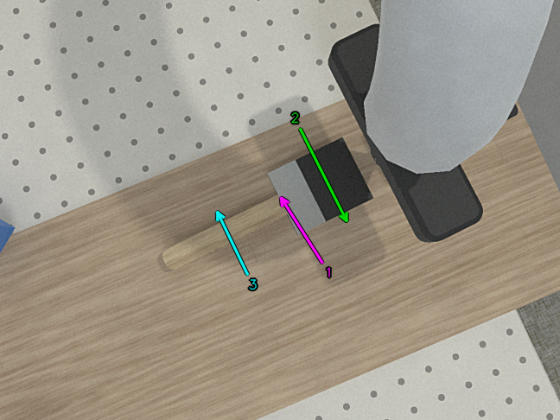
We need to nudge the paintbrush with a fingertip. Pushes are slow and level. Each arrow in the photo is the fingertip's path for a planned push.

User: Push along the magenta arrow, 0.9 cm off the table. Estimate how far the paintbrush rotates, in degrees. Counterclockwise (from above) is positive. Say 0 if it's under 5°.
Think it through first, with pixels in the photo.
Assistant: The push goes from [322, 262] to [281, 198].
In the photo, it goes mostly up.
The center of mass is at [285, 203].
The push's line passes through the center of mass.
Pushing up, through the center of mass, slides it with almost no turn.
Answer: 0
